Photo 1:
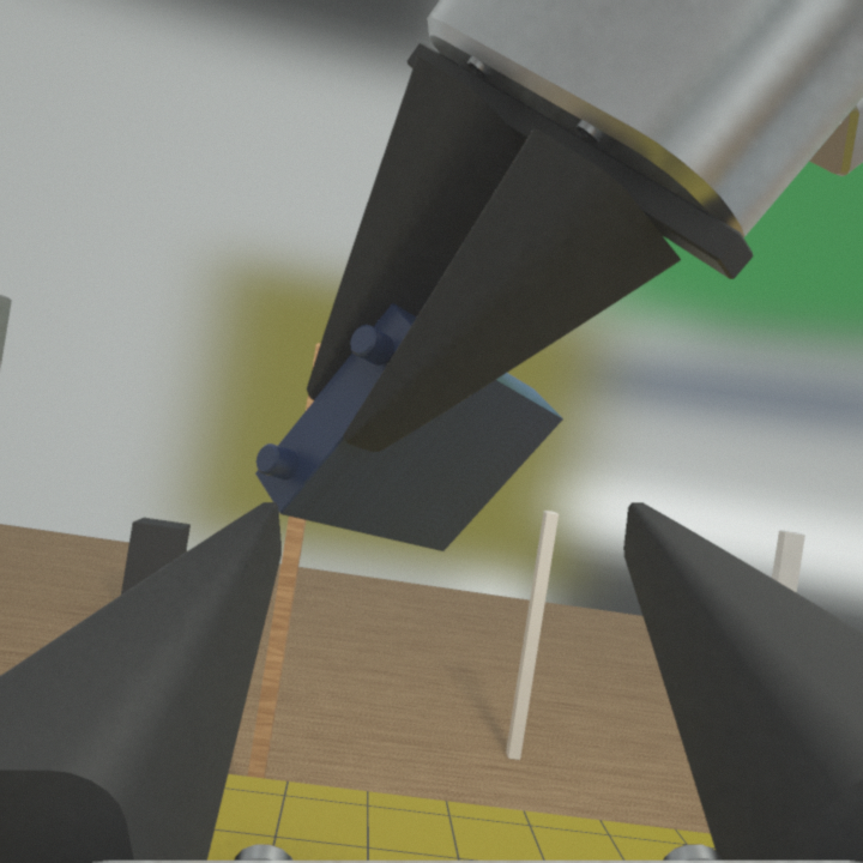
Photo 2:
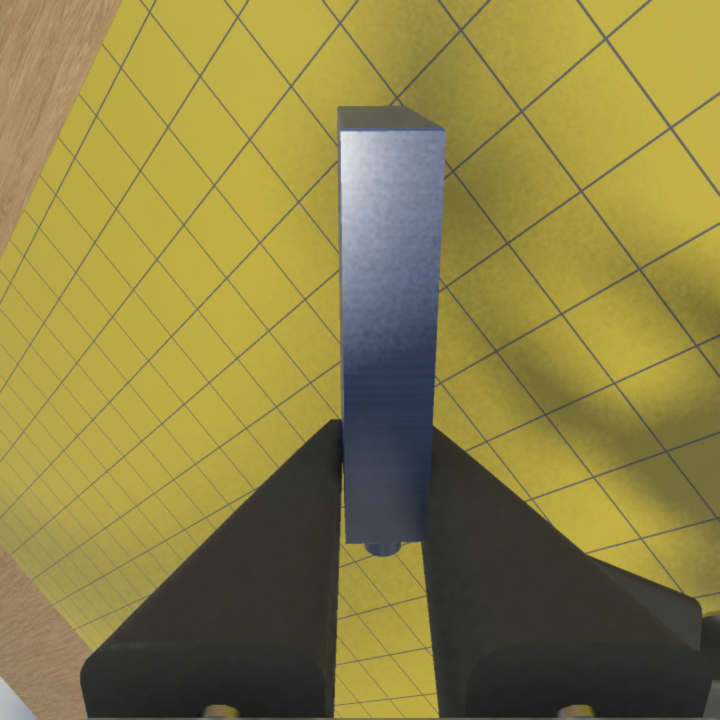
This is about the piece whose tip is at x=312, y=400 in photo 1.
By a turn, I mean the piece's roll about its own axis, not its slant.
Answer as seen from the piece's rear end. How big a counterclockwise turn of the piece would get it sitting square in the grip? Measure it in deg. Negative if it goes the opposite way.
-2

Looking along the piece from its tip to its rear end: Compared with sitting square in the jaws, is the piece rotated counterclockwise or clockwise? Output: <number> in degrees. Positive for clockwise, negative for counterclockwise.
2

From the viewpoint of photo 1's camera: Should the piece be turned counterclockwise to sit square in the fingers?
Yes

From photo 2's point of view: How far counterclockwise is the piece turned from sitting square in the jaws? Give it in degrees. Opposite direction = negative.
2

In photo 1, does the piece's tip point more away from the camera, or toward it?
Toward
